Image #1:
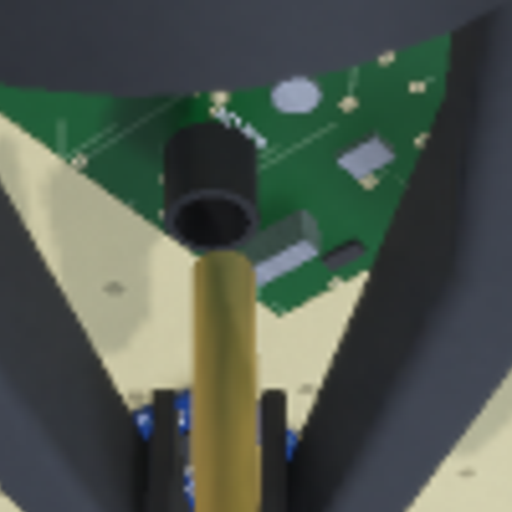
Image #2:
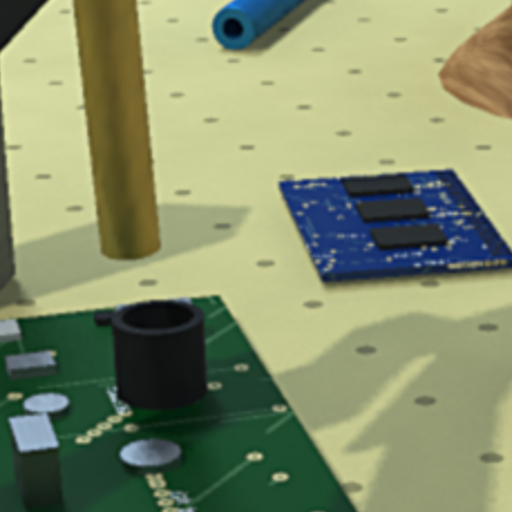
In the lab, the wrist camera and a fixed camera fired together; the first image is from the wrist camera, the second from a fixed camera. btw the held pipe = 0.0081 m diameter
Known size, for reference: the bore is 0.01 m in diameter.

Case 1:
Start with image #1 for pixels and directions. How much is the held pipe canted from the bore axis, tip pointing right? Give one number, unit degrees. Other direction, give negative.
0

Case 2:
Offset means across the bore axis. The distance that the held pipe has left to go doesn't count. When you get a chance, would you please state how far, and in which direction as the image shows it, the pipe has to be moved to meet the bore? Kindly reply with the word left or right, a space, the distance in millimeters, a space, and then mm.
left 1.3 mm

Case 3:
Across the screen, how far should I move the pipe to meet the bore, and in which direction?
1.3 mm to the left

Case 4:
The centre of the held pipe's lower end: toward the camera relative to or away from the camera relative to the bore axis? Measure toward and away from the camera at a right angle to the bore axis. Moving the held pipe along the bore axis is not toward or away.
toward

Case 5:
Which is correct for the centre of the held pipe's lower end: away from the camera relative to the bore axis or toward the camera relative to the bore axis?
toward

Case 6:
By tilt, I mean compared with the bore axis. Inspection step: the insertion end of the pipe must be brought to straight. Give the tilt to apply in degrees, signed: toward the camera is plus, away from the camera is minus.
5°

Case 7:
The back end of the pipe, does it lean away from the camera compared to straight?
No
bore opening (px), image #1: (212, 222)
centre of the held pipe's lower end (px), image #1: (223, 272)
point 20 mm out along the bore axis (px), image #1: (214, 348)
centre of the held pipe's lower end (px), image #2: (130, 247)
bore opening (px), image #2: (157, 316)
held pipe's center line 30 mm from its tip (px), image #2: (108, 34)
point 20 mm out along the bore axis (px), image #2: (150, 177)
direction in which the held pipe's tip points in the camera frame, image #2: [0.05, 0.89, 0.46]
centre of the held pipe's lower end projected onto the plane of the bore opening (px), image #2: (135, 324)
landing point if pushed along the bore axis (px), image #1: (221, 202)
